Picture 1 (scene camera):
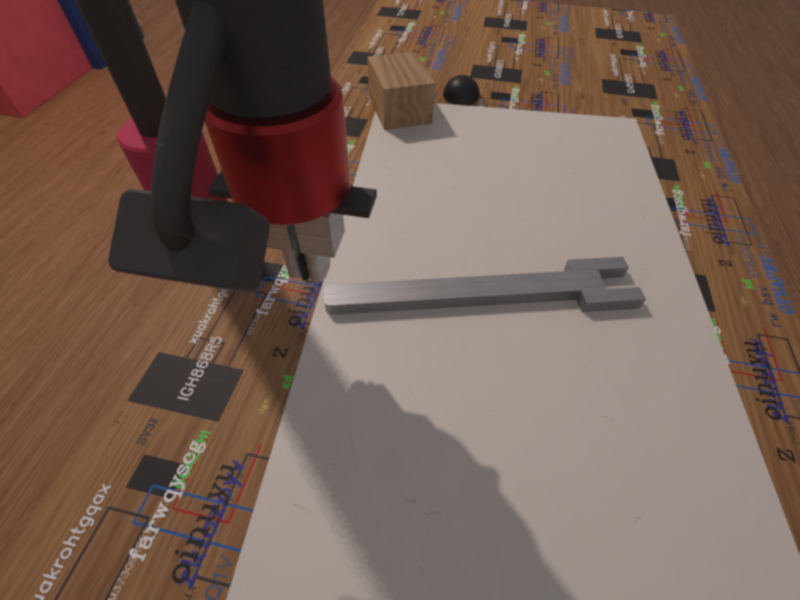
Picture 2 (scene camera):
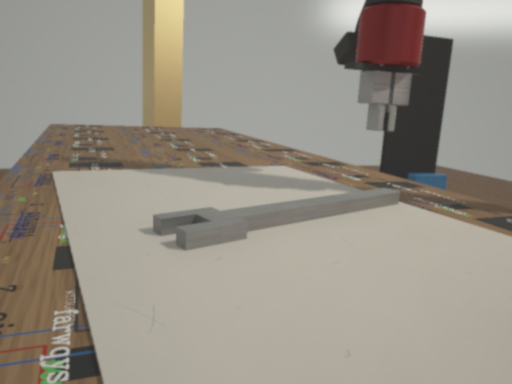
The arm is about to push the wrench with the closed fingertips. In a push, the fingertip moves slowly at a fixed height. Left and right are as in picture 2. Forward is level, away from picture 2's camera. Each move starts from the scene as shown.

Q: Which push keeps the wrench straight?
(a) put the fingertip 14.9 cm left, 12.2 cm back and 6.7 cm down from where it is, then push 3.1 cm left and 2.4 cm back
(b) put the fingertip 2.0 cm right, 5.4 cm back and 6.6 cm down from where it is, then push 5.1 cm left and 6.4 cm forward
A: (a)
